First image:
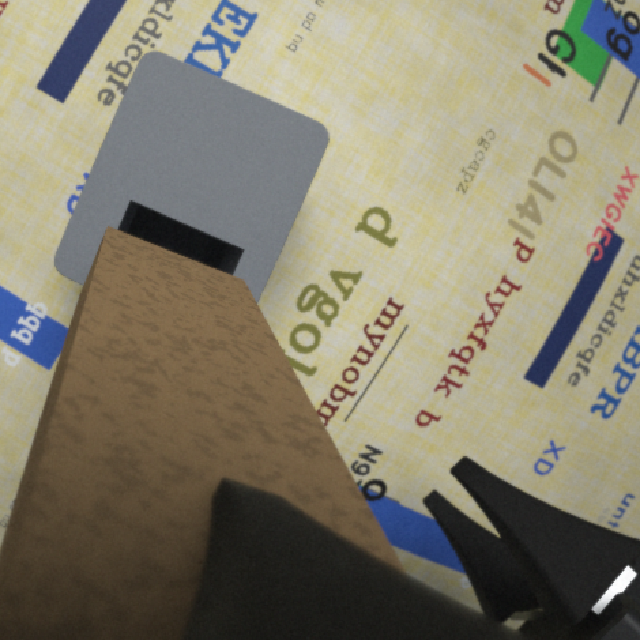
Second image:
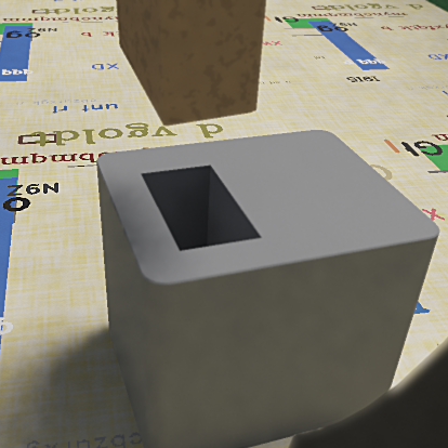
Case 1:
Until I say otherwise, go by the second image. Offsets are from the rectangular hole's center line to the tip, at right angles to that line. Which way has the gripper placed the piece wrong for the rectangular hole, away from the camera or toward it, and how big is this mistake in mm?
Toward the camera, 1 mm.
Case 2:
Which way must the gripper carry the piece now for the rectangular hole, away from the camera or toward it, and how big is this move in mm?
Away from the camera, 1 mm.
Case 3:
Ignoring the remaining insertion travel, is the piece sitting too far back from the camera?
No.
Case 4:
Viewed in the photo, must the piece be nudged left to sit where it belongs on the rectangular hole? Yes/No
No
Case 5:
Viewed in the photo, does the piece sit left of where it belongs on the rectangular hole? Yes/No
Yes
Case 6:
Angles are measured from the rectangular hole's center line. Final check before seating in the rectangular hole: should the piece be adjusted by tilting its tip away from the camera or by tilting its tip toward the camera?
It should be adjusted by tilting its tip 7° toward the camera.
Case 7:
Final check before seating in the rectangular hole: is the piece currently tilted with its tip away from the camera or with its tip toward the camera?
It is tilted with its tip 7° away from the camera.
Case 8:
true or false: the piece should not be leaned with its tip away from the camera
true
